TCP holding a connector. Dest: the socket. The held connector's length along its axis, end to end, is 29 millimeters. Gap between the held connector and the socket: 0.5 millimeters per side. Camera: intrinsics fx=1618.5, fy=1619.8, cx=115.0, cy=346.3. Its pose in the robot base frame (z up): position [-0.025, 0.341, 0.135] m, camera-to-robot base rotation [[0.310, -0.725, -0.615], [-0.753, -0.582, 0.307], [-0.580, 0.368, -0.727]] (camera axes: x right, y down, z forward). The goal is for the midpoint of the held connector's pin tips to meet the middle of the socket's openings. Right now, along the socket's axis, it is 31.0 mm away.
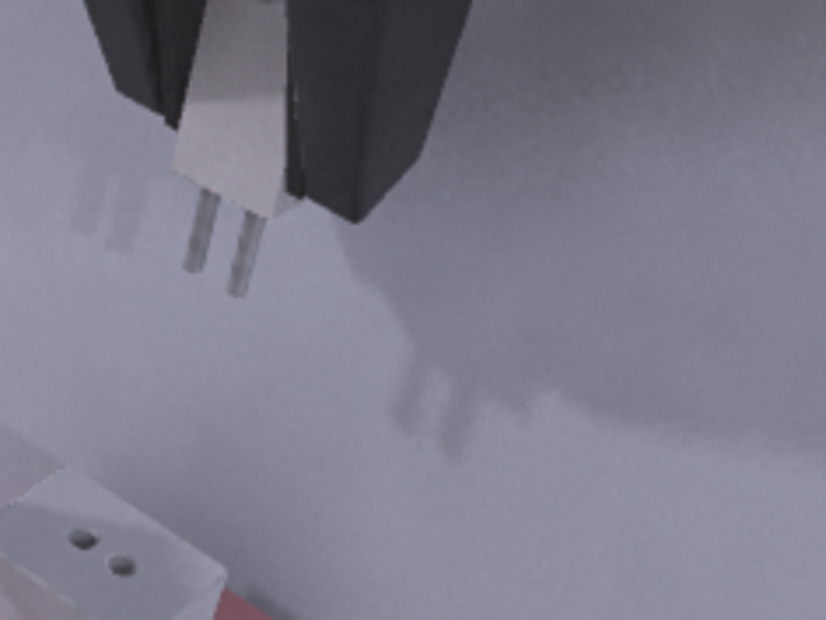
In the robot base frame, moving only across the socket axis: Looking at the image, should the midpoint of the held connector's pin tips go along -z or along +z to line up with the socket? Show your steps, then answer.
Move right ≈ -3.1 mm, along [0.12, -0.90, -0.43]
Move to the far side ≈ -6.3 mm, along [-0.05, 0.42, -0.90]
z: -3.1 × -0.43 + -6.3 × -0.9 = 7.0 mm
So: +z
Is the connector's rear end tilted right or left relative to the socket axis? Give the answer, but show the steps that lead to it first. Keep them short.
Leading end at (214, 280)
20 mm back along its center line: (262, 87)
If it were straight, that would be at (270, 93)
The difference has a component of 9.1 px left
At about 11.41 px/mm, that's 9.1 / 11.41 = 0.8 mm
Its rear end leans asin(0.8 / 20) = 2° that way, so its leading end points right
So: Left
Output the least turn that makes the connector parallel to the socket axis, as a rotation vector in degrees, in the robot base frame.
[0, -1, -3]
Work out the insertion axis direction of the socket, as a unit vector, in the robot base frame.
[-0.99, -0.13, 0.00]
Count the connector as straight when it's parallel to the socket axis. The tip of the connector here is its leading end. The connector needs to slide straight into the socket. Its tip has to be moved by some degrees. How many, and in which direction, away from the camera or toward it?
2 degrees, away from the camera.
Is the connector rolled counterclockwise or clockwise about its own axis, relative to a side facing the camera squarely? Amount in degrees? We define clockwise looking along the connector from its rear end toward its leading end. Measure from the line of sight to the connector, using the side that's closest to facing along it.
28° clockwise
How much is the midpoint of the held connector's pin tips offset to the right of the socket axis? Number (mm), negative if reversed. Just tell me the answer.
3.1
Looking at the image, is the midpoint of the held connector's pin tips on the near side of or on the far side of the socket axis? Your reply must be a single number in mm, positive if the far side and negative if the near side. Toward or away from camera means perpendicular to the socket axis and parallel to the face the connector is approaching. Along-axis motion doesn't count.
6.3
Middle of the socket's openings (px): (102, 550)
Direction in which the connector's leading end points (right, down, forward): [-0.18, 0.82, 0.54]
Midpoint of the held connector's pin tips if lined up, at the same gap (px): (171, 305)
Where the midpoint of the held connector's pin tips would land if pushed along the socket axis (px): (142, 520)
